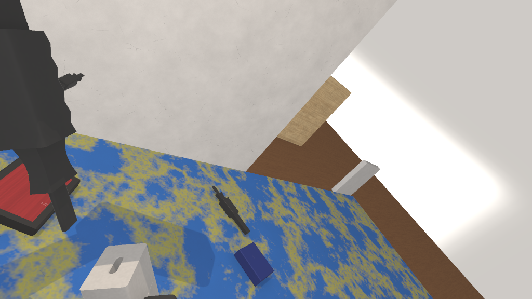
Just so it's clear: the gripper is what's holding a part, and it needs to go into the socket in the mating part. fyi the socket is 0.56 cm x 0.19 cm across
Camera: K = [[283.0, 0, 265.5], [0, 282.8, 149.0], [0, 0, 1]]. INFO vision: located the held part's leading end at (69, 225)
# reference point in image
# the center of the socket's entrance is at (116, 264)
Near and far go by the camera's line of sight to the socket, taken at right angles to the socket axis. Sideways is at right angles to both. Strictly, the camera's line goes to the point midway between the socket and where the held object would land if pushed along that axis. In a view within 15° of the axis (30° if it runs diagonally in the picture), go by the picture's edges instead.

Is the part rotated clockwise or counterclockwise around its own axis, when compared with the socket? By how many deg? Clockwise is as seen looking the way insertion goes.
0 degrees
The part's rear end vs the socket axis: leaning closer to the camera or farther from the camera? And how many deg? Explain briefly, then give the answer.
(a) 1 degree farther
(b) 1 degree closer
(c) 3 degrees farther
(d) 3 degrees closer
If it were straight, the part would be seen about 60° from end-on
It's seen about 63° from end-on
Its rear end leans 63 - 60 = 3° farther from the camera, so its tip points closer to the camera
=> c
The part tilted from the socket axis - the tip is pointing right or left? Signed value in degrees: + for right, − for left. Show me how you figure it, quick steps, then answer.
Tip at (69, 225)
30 mm back along its center line: (25, 96)
If it were straight, that would be at (21, 97)
The difference has a component of 3.9 px right
At about 6.61 px/mm, that's 3.9 / 6.61 = 0.6 mm
Its rear end leans asin(0.6 / 30) = 1° that way, so its tip points left
=> -1
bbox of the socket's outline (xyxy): [109, 256, 122, 273]
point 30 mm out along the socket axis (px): (82, 161)
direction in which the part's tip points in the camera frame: [0.05, 0.94, 0.35]
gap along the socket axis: 15.0 mm
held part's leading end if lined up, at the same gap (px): (100, 217)
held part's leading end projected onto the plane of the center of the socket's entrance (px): (88, 273)
